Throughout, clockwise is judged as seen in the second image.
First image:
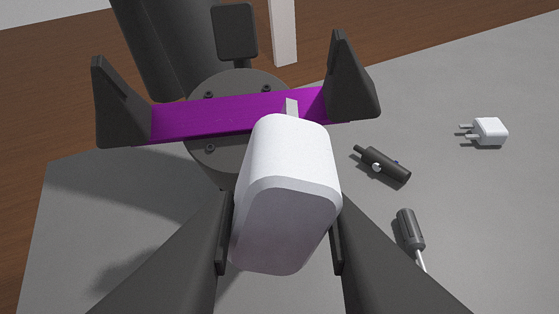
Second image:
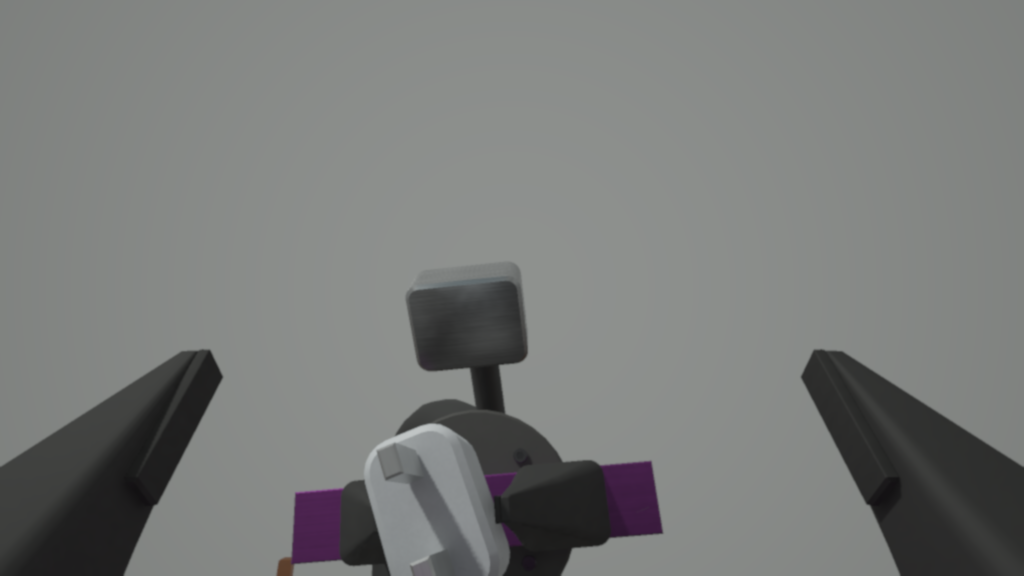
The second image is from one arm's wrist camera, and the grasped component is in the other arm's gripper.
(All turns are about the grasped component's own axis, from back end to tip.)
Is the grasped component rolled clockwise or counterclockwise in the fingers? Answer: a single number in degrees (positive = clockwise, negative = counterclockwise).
-17
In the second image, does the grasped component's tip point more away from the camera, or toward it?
toward
